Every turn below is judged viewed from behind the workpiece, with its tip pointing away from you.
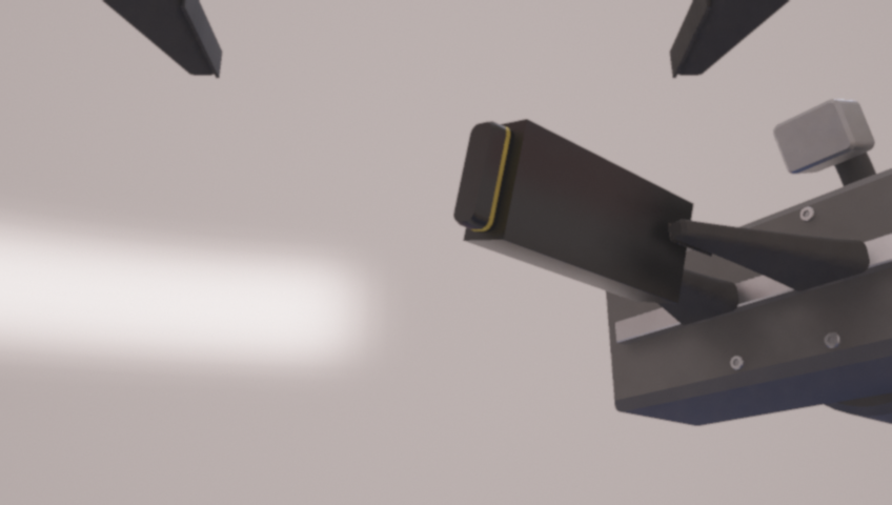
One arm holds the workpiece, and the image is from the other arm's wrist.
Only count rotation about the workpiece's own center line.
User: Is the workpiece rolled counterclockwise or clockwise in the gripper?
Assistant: Counterclockwise
